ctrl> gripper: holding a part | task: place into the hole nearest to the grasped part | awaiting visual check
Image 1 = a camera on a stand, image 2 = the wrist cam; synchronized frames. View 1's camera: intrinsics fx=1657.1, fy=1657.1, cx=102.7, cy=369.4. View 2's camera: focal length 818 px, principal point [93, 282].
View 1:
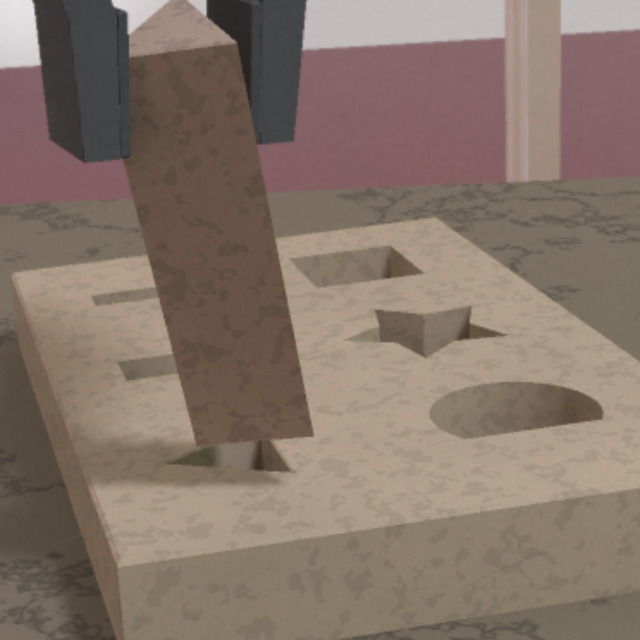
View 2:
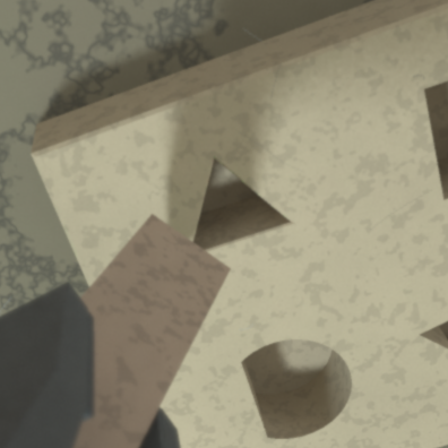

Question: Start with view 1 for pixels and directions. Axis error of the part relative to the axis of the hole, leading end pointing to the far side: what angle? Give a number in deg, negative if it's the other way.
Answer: +19
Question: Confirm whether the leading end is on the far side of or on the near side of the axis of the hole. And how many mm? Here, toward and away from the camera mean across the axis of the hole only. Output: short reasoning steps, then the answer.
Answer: View 1: leading end at [257, 419], hole at [238, 452]
View 2: leading end at [177, 260], hole at [231, 213]
Let g be the gap along the axis, d the offset away from view 1's camera, and s the offset to the right in view 1
s ≈ 4.3 mm
In view 1 it looks 6.3 mm out along the axis: 0.92 g + 0.39 d = 6.3
In view 2 it looks -16.5 mm across the axis (right is positive): 0.98 d - 0.22 s = -16.5
Solving: g = 13.6 mm, d = -15.9 mm
Final answer: Near side, 15.9 mm
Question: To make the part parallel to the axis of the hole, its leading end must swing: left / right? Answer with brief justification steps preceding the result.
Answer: Leading end at [257, 419]
50 mm back along its center line: [212, 218]
If it were straight, that would be at [242, 178]
The difference has a component of 32.0 px left
At about 5.35 px/mm, that's 32.0 / 5.35 = 6.0 mm
Its back end leans asin(6.0 / 50) = 7° that way, so its leading end points right
Final answer: Left
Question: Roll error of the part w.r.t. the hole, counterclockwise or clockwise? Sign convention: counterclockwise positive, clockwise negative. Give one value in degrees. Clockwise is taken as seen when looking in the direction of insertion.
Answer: +10
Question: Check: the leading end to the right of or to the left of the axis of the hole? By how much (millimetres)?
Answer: Right, 4.3 mm
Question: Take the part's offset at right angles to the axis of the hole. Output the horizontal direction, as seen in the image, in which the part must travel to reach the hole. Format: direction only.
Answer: left
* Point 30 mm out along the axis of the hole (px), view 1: [229, 319]
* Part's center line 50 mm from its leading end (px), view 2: [112, 356]
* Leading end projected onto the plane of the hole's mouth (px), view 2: [173, 236]
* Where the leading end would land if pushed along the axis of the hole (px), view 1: [261, 481]
